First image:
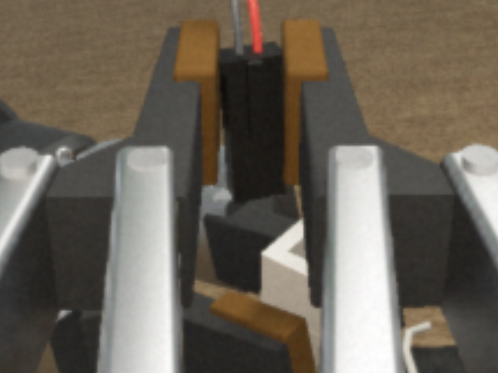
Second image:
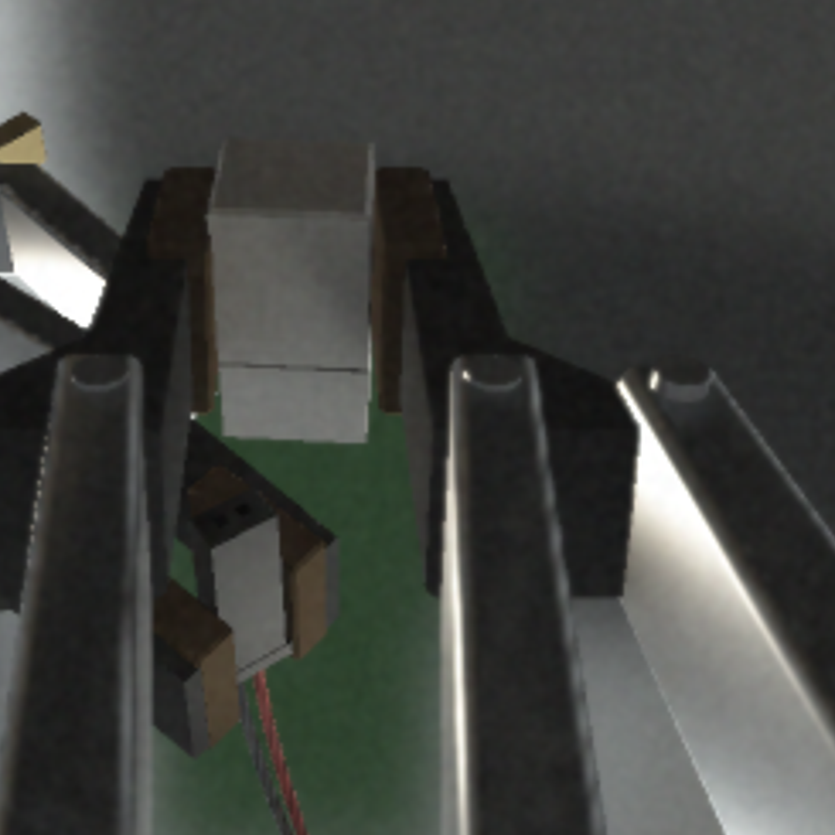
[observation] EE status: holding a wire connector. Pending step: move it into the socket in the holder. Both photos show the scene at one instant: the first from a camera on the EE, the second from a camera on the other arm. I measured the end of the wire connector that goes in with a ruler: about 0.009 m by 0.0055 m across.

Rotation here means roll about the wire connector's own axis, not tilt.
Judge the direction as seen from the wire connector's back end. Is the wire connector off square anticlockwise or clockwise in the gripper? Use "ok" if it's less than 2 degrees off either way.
anticlockwise

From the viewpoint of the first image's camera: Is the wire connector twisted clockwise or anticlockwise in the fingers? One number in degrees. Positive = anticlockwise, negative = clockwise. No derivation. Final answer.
+15

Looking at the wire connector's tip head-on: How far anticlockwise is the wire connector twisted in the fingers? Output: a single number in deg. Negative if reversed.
-15

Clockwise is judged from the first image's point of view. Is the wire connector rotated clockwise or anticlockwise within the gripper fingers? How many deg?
anticlockwise, 15 degrees
